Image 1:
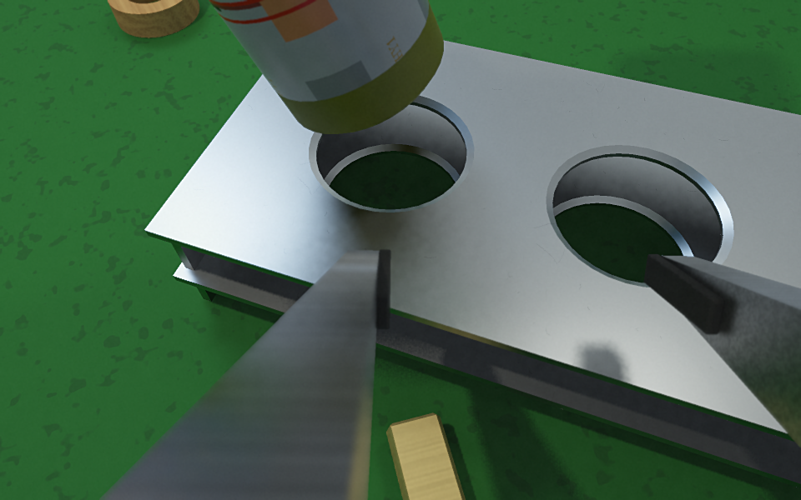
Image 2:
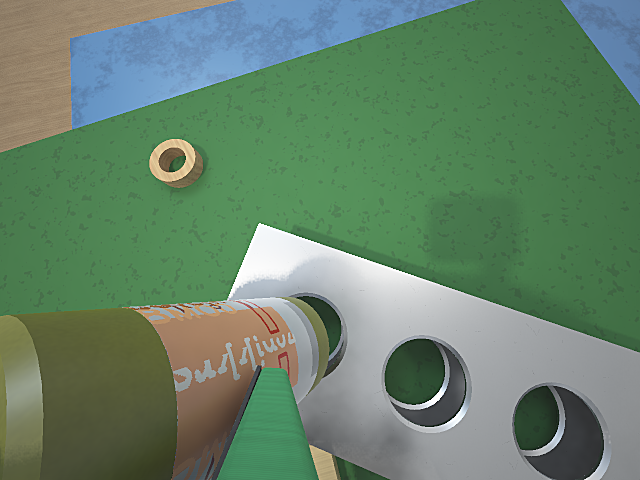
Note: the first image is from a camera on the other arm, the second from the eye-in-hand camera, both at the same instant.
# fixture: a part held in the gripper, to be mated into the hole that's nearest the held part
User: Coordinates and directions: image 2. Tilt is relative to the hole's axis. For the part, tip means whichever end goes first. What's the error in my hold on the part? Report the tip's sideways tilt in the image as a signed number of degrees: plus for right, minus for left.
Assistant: 22°
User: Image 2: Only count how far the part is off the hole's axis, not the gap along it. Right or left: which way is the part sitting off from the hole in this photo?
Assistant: left
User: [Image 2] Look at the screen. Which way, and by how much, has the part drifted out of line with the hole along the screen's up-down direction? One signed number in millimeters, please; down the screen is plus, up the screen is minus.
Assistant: -1.4 mm
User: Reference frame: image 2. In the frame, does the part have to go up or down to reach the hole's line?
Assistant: It has to go down in the frame.
